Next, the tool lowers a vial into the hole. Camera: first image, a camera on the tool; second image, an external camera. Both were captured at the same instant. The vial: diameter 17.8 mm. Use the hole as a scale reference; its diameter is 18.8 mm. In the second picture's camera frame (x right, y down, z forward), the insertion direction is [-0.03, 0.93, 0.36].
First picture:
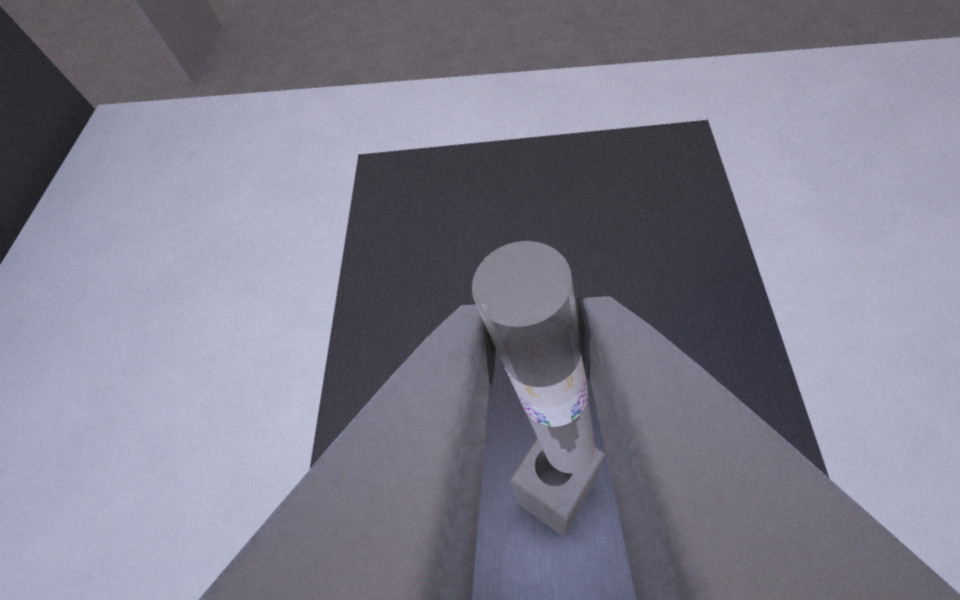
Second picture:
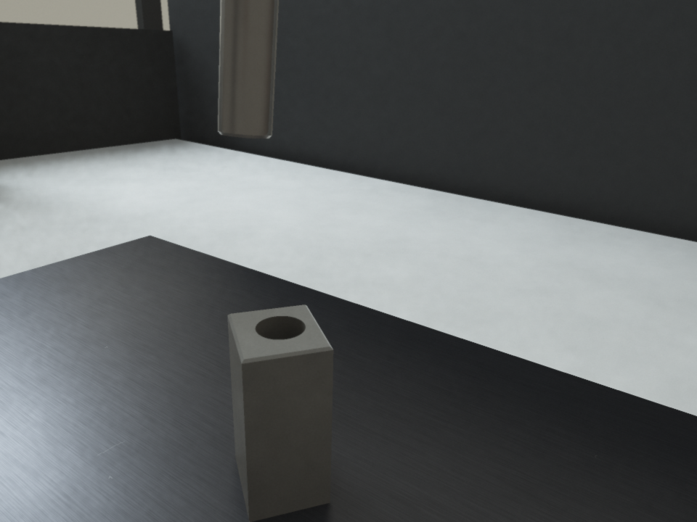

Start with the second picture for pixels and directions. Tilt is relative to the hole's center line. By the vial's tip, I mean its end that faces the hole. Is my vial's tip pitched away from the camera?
No.
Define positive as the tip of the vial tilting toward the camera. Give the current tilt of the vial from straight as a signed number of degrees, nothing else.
4.1
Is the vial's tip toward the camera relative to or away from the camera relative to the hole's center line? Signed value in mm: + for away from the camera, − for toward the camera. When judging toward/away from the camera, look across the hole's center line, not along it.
+3.5
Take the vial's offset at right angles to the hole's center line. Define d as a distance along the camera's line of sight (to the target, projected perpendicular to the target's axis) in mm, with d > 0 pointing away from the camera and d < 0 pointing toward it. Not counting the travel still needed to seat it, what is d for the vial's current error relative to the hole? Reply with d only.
3.5
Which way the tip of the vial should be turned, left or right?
It should be turned to the right.
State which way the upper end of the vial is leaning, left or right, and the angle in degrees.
Right, 4.2 degrees
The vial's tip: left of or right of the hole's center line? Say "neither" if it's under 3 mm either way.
Left
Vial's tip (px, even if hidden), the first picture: [569, 448]
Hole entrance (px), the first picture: [554, 466]
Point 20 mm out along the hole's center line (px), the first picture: [554, 455]
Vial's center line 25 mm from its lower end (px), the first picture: [563, 428]
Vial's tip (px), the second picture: [245, 135]
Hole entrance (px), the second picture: [280, 327]
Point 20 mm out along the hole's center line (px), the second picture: [279, 278]
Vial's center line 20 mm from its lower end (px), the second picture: [247, 72]
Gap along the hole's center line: 70.5 mm
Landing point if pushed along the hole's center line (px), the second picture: [252, 324]
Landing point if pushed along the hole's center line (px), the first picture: [565, 487]
